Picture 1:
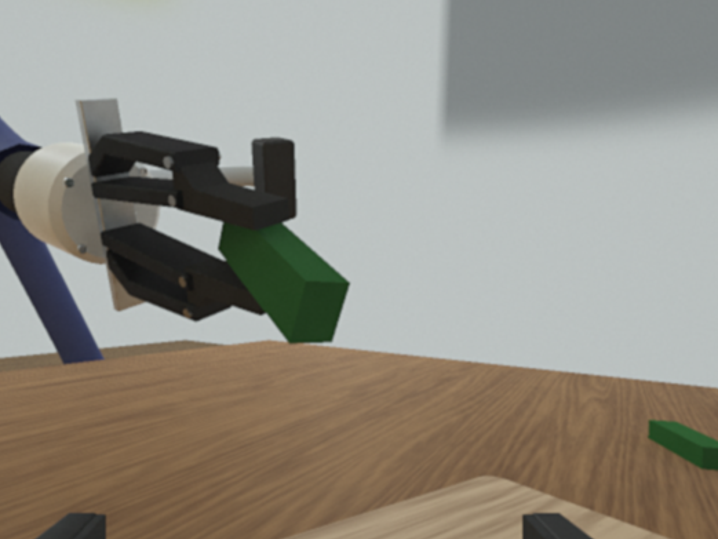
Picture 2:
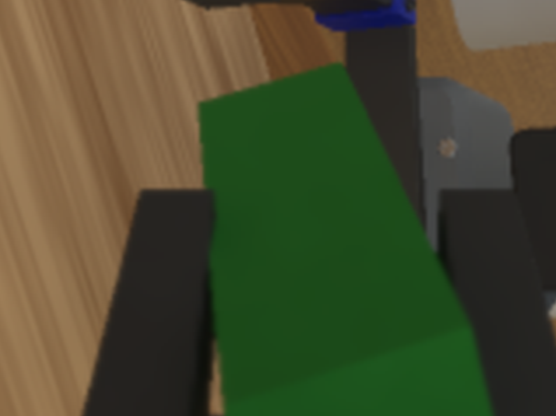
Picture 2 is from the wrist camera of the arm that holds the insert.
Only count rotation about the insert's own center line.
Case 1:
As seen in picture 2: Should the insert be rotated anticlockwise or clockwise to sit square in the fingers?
Clockwise

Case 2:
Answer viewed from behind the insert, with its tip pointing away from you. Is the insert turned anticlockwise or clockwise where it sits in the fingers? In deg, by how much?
14° anticlockwise

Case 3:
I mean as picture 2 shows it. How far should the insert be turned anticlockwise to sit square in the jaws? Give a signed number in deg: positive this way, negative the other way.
-14

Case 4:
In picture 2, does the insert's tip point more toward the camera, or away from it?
Away
